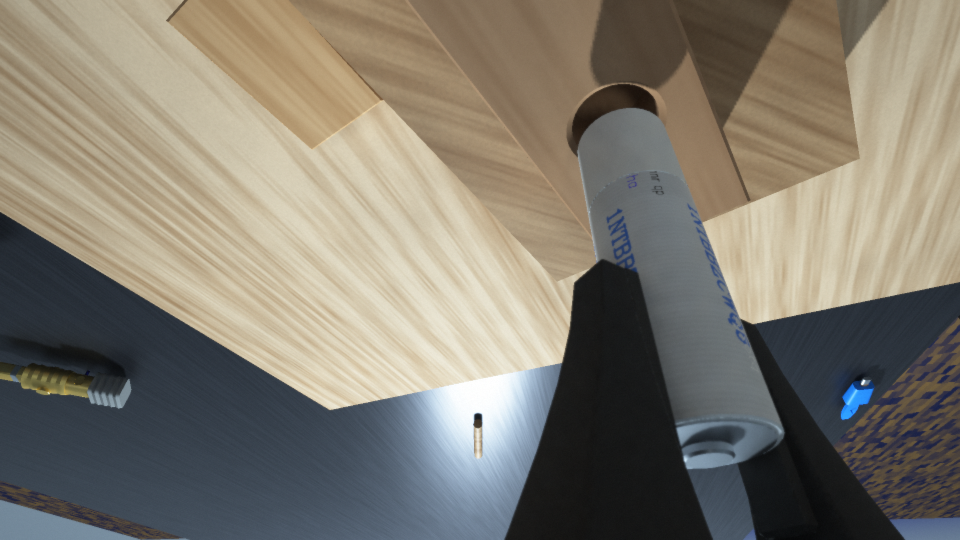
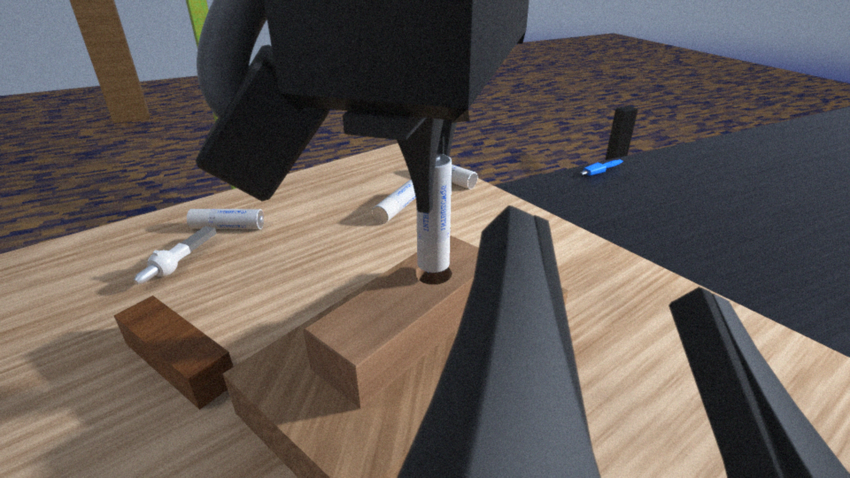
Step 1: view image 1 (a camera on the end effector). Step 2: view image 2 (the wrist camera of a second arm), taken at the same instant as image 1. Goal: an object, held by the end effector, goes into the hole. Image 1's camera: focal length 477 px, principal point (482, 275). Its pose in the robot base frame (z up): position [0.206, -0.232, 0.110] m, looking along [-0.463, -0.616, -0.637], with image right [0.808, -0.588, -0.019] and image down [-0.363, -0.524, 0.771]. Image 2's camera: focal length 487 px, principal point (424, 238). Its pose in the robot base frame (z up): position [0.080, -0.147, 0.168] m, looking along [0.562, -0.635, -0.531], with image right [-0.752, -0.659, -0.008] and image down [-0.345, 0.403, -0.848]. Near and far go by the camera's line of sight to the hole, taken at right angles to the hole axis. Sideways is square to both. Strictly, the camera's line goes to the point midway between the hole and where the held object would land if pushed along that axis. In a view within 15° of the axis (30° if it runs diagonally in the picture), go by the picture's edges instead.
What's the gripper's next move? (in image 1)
It's lined up and straight, so slide it straight in.
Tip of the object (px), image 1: (621, 145)
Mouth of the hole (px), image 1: (615, 127)
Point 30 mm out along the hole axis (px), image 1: (651, 256)
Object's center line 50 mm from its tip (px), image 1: (705, 447)
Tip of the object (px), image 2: (433, 263)
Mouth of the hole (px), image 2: (433, 273)
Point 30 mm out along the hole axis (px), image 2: (433, 215)
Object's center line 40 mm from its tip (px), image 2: (433, 182)
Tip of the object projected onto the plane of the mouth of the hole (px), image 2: (433, 273)
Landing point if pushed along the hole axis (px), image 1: (615, 127)
